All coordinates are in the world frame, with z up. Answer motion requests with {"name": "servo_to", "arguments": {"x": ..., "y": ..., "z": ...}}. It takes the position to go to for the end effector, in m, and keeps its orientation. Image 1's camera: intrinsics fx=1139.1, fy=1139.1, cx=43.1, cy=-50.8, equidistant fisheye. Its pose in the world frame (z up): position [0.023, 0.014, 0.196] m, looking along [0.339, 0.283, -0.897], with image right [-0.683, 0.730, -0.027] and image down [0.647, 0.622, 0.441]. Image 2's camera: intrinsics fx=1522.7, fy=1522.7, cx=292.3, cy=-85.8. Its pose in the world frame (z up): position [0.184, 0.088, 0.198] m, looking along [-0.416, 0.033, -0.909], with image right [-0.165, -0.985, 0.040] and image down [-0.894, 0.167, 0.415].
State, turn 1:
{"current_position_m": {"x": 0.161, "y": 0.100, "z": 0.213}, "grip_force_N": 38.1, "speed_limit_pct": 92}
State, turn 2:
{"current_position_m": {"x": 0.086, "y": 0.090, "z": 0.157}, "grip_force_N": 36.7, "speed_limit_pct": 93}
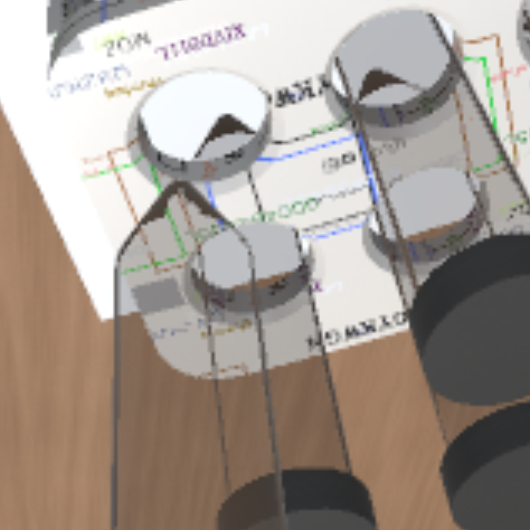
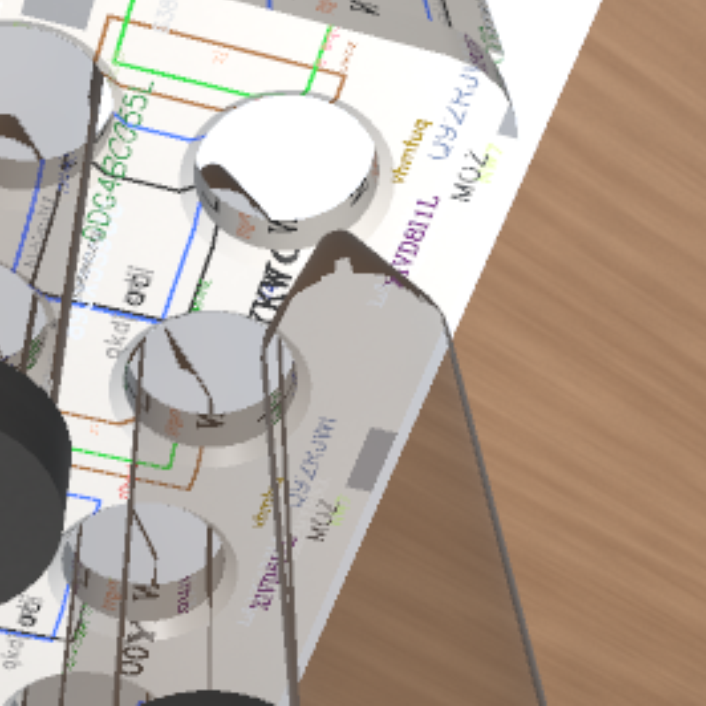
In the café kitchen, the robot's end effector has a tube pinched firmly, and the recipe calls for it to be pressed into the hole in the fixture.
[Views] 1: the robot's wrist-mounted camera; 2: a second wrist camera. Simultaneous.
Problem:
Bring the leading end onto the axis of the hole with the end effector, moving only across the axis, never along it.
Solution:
{"name": "servo_to", "arguments": {"x": 0.084, "y": 0.095, "z": 0.157}}
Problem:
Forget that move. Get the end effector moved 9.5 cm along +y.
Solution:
{"name": "servo_to", "arguments": {"x": 0.086, "y": 0.185, "z": 0.157}}
